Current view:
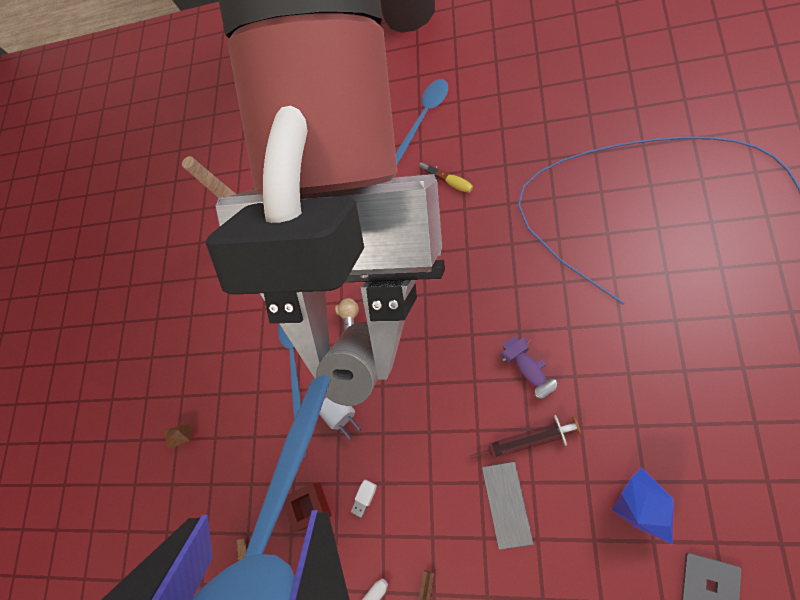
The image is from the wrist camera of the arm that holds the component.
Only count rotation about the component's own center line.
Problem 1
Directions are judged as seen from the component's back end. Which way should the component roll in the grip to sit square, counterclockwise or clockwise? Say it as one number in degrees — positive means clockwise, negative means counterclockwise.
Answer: 16
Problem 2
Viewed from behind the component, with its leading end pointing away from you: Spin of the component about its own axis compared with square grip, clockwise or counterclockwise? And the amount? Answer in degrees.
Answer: 16° counterclockwise
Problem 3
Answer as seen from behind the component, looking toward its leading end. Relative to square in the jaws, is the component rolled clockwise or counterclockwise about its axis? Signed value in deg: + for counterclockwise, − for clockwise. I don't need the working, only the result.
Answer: 16
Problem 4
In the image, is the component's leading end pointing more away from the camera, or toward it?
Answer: Away
